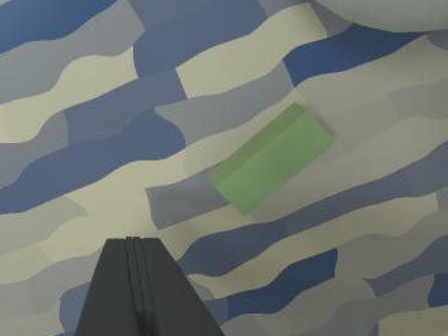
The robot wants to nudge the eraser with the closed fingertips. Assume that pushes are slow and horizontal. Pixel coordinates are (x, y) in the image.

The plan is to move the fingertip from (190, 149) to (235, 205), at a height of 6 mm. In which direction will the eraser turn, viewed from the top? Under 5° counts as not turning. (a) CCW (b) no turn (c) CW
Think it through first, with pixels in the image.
In the image, it goes mostly down.
The center of mass is at (269, 159).
The push's line passes left of the center of mass.
Pushing down, left of the center of mass, turns it counterclockwise.
Answer: a
